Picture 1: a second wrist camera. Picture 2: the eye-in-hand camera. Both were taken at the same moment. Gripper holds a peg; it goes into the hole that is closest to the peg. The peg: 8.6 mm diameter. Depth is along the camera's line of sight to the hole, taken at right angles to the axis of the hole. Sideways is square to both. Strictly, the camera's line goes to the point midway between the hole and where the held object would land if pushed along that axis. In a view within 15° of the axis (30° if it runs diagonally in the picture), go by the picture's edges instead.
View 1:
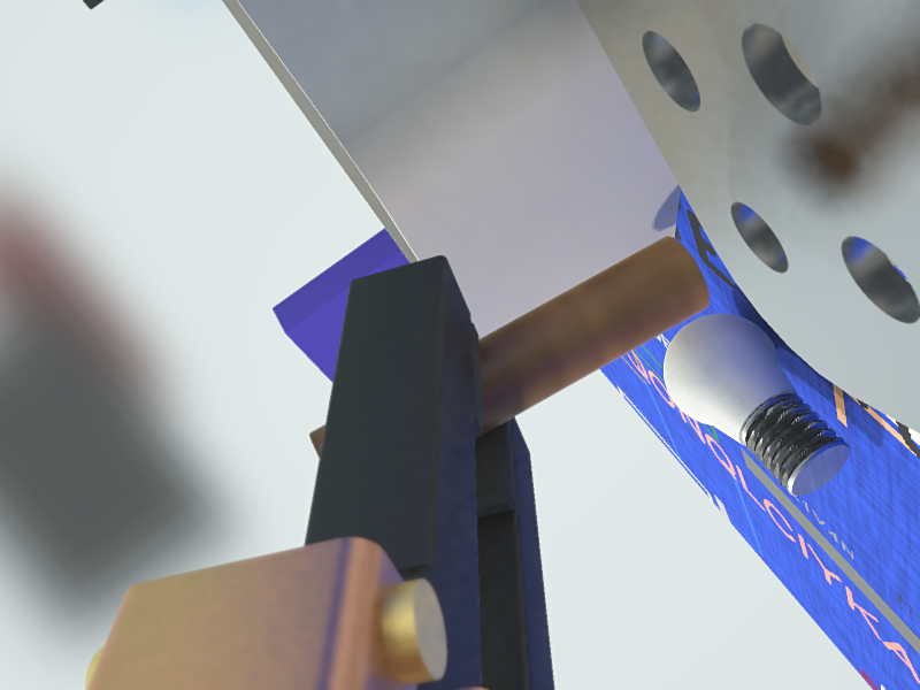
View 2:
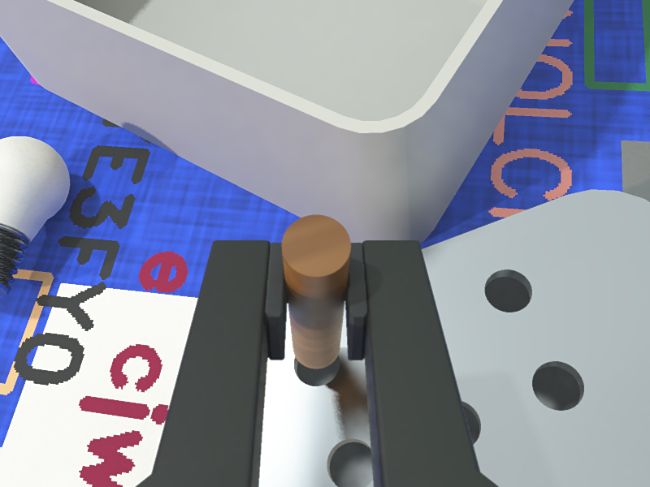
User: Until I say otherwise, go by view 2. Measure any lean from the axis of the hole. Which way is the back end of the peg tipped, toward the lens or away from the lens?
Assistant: Toward the lens
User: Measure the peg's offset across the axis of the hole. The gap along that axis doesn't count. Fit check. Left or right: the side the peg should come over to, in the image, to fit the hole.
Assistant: Left
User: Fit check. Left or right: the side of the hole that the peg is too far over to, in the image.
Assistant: Right
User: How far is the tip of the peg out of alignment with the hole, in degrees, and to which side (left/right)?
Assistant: 8 degrees, left
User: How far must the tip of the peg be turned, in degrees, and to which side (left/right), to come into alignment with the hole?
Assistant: 8 degrees, right
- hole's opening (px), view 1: (758, 237)
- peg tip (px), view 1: (684, 272)
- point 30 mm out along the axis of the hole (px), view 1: (522, 406)
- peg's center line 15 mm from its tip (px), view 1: (559, 342)
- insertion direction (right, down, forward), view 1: [0.81, -0.58, 0.00]
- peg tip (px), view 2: (316, 345)
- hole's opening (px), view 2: (316, 363)
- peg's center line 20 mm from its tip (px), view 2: (316, 306)
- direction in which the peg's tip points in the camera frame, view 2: [-0.01, 0.44, 0.90]
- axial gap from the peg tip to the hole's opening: 8 mm
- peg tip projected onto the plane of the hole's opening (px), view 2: (322, 358)
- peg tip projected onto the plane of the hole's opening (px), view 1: (750, 225)
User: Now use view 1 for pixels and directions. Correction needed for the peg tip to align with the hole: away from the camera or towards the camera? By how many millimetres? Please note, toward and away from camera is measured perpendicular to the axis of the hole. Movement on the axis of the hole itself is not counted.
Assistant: 0 mm
